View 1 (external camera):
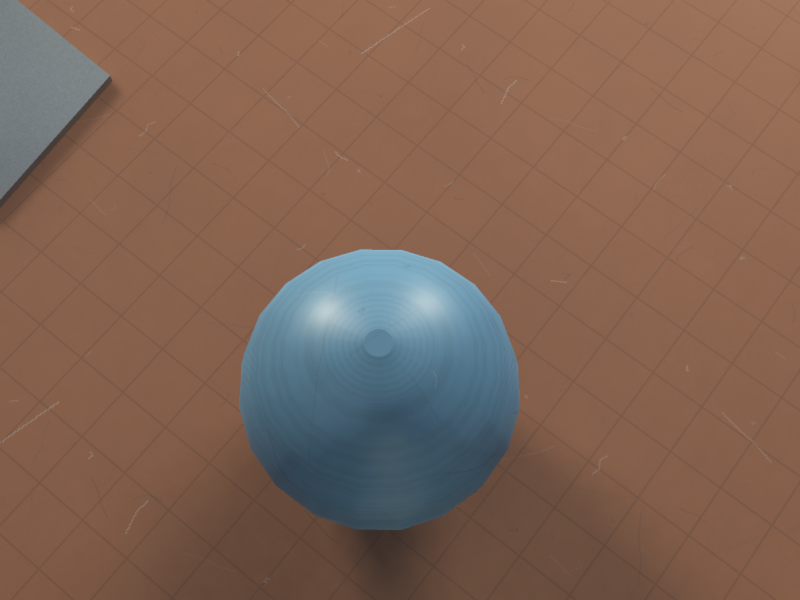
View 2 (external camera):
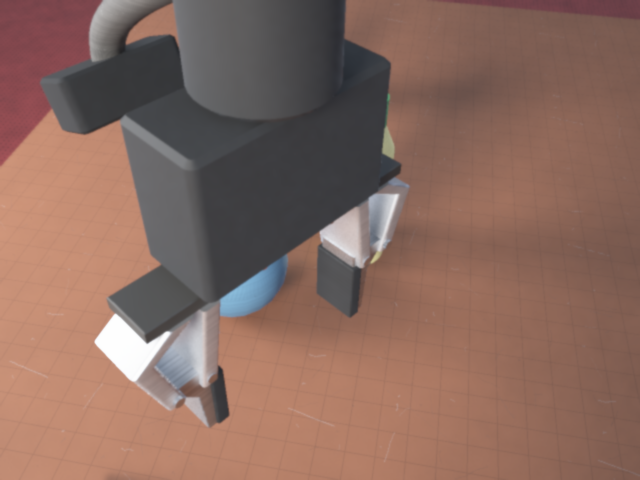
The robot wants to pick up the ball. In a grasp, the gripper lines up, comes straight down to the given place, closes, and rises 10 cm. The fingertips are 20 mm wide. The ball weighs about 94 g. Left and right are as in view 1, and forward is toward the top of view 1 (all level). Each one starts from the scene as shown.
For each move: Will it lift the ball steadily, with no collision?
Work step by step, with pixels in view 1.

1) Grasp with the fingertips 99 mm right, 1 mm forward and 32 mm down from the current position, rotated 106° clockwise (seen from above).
Open fingertips: [223, 315] and [531, 307]
Their height above the table: 41 mm
Way in: clear.
The fingers overlap it by 25 mm from their tips.
Width at the pads: 63 mm
Once gripped, the pads press on it about 20° from head-on.
Weight: about 94 g
Center of mass: [379, 388], 17 mm horizontally from the middle of where it's gripped
The pads can hold that.
Answer: Yes

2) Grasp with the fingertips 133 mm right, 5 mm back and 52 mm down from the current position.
Open fingertips: [467, 238] and [566, 502]
Their height above the table: 21 mm
Way in: clear.
The fingers overlap it by 34 mm from their tips.
They meet a corner or a slope.
That's too steep for friction to hold.
Answer: No

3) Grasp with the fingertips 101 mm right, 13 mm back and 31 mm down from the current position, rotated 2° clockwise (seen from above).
Open fingertips: [346, 230] and [432, 522]
Their height above the table: 42 mm
Way in: clear.
The fingers overlap it by 25 mm from their tips.
Width at the pads: 63 mm
Once gripped, the pads press on it about 10° from head-on.
Weight: about 94 g
Center of mass: [379, 388], 2 mm horizontally from the middle of where it's gripped
The pads can hold that.
Answer: Yes

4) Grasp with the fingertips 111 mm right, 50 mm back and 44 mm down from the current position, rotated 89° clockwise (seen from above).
Open fingertips: [278, 589] and [578, 487]
Their height above the table: 28 mm
Way in: clear.
The fingers overlap it by 25 mm from their tips.
They only catch its edge, so the first finger pushes it aside.
Answer: No

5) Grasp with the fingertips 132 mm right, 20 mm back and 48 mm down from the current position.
Open fingertips: [465, 283] and [567, 561]
Their height above the table: 24 mm
Way in: a finger hits the ball at [427, 259].
Answer: No

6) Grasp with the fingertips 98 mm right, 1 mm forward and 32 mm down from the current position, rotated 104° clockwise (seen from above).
Open fingertips: [221, 320] and [529, 305]
Their height above the table: 40 mm
Way in: clear.
The fingers overlap it by 25 mm from their tips.
Width at the pads: 63 mm
Once gripped, the pads press on it about 15° from head-on.
Weight: about 94 g
Center of mass: [379, 388], 17 mm horizontally from the middle of where it's gripped
The pads can hold that.
Answer: Yes

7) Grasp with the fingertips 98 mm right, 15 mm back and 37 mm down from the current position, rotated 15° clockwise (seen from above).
Open fingertips: [368, 242] and [382, 540]
Their height above the table: 35 mm
Way in: clear.
The fingers overlap it by 31 mm from their tips.
Width at the pads: 66 mm
Once gripped, the pads press on it about 10° from head-on.
Weight: about 94 g
Center of mass: [379, 388], 1 mm horizontally from the middle of where it's gripped
The pads can hold that.
Answer: Yes
